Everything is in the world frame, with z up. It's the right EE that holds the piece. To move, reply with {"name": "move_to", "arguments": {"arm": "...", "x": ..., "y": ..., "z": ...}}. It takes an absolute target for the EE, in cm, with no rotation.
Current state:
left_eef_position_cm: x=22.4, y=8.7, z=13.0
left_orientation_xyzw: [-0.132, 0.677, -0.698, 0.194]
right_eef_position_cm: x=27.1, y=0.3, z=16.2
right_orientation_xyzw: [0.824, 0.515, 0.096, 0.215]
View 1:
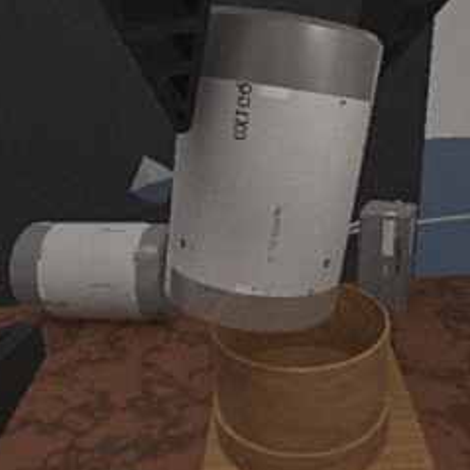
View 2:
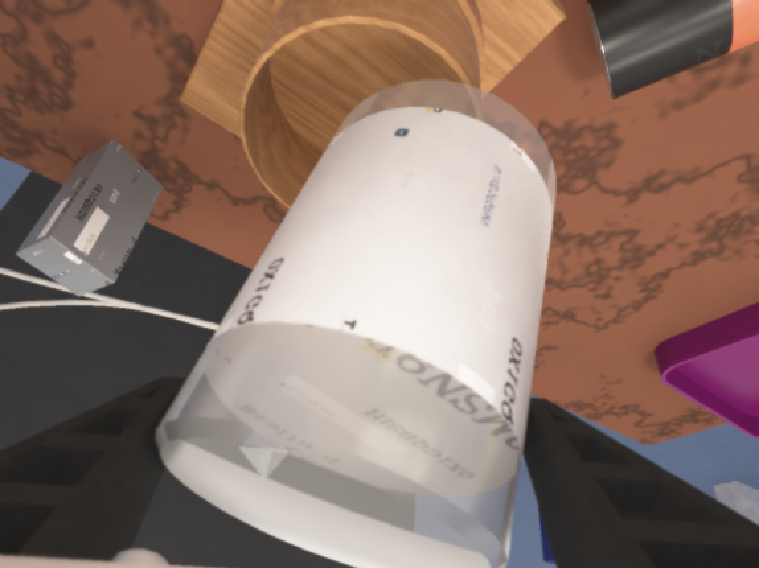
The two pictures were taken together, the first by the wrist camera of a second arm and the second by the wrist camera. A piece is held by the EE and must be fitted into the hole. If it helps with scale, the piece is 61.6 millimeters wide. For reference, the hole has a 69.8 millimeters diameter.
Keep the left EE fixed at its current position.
{"name": "move_to", "arguments": {"arm": "left", "x": 22.4, "y": 8.7, "z": 13.0}}
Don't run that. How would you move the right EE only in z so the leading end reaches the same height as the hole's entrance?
{"name": "move_to", "arguments": {"arm": "right", "x": 27.1, "y": 0.3, "z": 14.5}}
